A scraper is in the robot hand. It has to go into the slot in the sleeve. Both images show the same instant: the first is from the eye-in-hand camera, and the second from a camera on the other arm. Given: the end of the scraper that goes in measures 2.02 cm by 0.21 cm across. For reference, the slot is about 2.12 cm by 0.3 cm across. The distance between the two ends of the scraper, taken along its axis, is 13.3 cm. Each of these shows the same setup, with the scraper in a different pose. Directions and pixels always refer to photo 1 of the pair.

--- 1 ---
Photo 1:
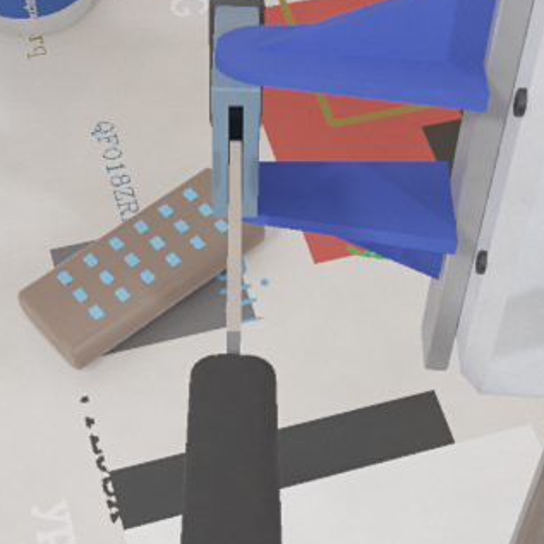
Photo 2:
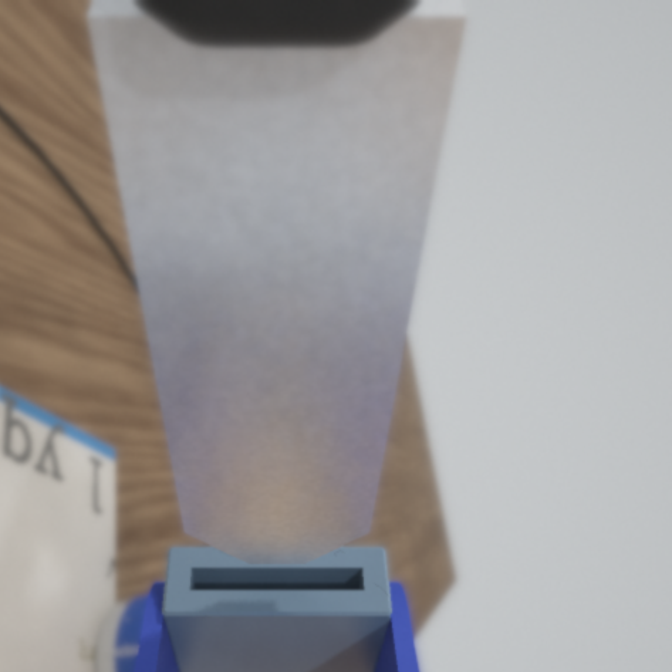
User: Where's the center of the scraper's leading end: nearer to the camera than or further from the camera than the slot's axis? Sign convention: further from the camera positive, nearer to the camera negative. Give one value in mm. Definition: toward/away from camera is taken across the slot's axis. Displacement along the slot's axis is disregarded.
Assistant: 0.0
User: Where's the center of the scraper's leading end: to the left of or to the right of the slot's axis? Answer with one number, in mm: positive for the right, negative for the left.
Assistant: 0.0
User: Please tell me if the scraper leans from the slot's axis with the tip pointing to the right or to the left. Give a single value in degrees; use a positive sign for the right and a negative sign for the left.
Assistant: 0
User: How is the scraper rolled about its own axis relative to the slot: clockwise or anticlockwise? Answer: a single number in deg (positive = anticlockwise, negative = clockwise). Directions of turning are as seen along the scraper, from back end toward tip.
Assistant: 0
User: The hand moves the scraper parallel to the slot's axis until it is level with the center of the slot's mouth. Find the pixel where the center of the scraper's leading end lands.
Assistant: (235, 157)

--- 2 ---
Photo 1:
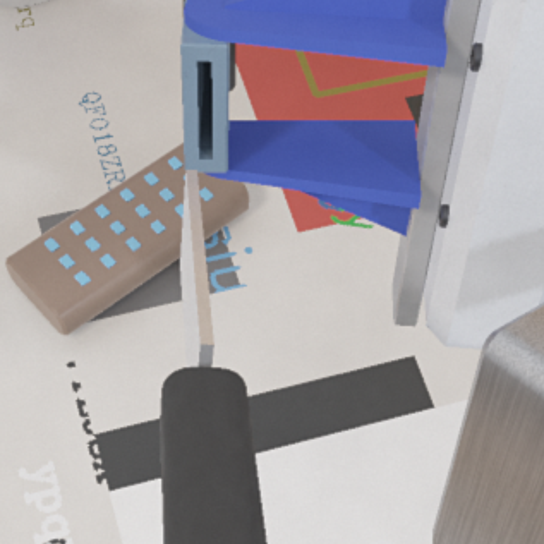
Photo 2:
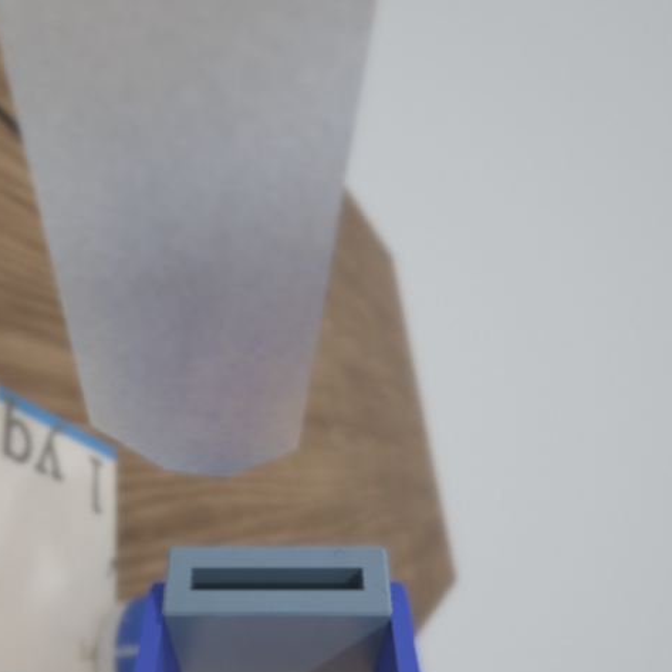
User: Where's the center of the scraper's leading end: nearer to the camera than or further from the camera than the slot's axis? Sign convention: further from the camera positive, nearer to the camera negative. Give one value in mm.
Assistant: 8.7
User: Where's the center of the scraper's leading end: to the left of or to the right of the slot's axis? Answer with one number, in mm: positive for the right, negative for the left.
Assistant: -2.6
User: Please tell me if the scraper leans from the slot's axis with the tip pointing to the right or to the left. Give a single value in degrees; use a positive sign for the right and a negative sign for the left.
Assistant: -4
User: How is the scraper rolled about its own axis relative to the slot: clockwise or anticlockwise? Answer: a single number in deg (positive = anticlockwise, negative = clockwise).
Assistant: -5
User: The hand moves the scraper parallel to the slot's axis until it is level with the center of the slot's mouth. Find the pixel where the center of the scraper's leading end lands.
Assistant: (190, 150)
